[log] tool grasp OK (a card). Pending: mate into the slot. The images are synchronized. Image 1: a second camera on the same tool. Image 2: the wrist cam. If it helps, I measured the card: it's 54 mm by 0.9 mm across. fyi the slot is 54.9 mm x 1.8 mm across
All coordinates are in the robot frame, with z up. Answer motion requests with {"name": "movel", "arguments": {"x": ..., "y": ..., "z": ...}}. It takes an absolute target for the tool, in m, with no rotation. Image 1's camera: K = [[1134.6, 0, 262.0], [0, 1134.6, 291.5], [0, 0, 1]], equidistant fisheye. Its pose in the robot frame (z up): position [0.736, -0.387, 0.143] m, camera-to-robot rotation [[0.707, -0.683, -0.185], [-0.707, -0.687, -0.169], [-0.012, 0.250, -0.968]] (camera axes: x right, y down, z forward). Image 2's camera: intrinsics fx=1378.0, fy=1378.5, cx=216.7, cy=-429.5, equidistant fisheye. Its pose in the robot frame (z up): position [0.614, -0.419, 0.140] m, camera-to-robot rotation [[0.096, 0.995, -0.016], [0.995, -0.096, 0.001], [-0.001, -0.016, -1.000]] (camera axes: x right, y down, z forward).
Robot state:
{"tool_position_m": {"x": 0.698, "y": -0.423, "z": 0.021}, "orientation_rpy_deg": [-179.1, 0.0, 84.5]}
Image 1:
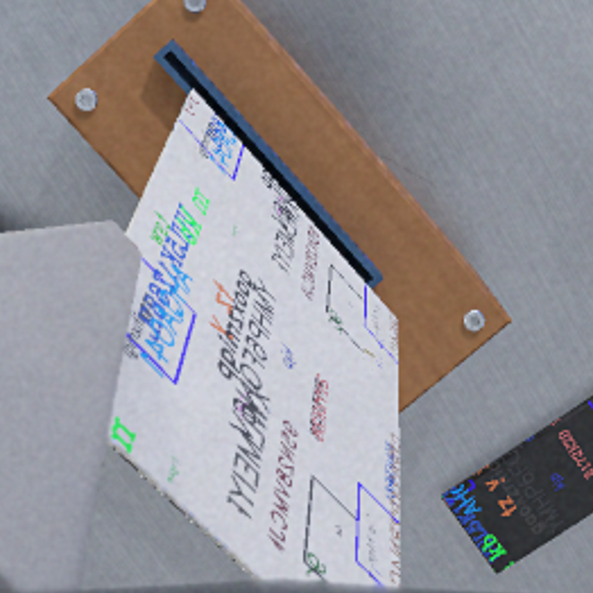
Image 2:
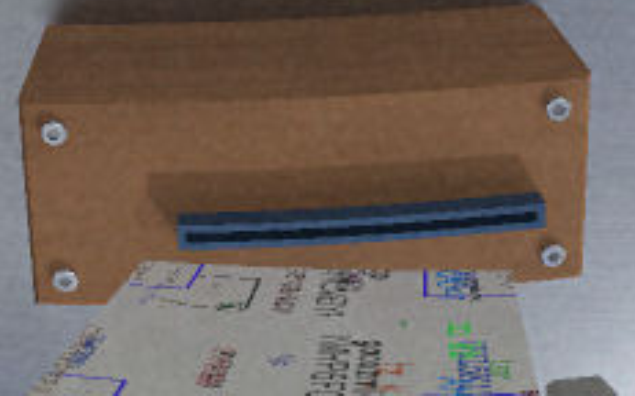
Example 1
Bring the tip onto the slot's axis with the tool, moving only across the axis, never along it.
{"name": "movel", "arguments": {"x": 0.698, "y": -0.416, "z": 0.021}}
